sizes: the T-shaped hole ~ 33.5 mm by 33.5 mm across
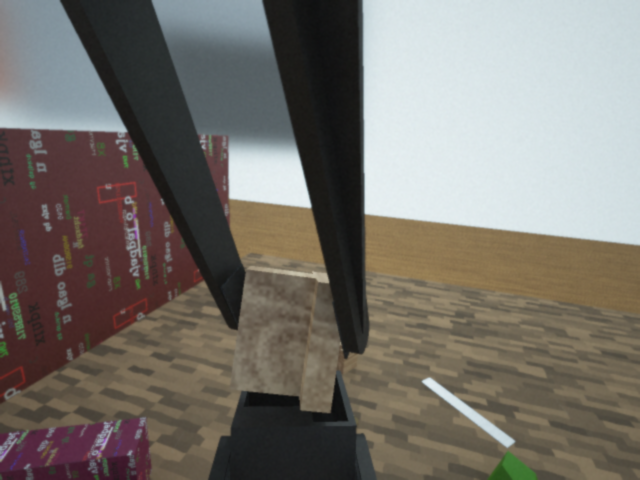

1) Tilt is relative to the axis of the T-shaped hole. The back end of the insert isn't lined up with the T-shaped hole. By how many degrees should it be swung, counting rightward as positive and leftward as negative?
-7°

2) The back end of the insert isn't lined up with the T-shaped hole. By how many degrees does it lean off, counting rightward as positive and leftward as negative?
+7°

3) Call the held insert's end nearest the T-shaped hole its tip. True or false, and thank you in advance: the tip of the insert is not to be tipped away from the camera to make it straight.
False

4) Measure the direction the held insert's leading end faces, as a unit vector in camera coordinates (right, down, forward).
[-0.14, 0.99, 0.00]

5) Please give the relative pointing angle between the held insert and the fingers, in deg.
38 degrees

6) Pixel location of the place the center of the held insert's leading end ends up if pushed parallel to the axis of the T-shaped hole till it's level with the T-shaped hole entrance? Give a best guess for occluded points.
[279, 400]

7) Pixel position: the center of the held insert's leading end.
[279, 385]

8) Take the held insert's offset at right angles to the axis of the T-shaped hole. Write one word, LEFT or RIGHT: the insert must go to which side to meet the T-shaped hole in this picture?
RIGHT

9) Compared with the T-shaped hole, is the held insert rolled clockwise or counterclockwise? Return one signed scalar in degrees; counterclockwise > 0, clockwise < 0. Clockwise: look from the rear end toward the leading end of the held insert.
0

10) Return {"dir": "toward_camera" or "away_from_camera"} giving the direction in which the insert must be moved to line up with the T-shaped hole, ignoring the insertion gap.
{"dir": "away_from_camera"}

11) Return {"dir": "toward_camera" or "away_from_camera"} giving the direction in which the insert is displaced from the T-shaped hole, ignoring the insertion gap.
{"dir": "toward_camera"}

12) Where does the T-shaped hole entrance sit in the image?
[294, 394]

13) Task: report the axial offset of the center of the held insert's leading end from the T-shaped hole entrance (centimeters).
0.55 cm
